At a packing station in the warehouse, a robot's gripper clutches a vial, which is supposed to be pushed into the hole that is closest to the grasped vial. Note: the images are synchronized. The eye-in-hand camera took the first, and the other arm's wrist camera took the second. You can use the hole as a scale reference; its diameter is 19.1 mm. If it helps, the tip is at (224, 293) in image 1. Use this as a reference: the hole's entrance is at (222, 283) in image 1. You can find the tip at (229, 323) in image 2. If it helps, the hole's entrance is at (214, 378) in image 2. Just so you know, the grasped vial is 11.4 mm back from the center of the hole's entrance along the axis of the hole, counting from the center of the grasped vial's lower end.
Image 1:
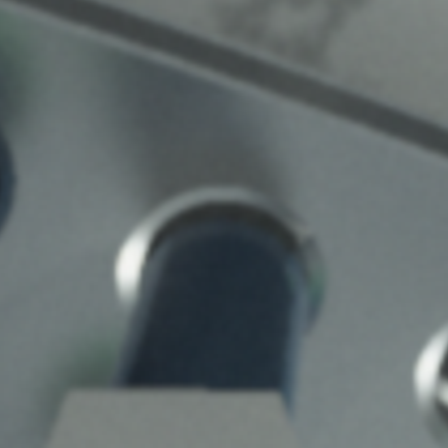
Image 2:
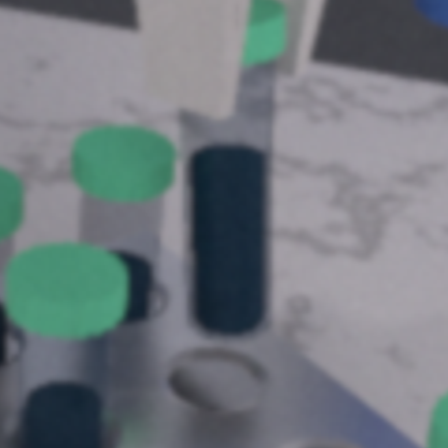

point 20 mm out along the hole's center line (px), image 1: (227, 364)
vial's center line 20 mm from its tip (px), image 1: (205, 380)
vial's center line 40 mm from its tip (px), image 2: (227, 135)
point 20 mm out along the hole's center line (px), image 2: (222, 294)
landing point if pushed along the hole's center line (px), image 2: (225, 369)
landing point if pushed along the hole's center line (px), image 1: (222, 251)

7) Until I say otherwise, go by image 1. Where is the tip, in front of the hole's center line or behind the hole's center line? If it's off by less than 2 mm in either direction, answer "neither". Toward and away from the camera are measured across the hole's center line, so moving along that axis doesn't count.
in front

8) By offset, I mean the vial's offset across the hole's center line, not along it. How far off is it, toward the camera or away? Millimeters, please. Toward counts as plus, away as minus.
+3.9 mm

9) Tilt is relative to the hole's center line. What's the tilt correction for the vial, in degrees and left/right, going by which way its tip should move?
6° left
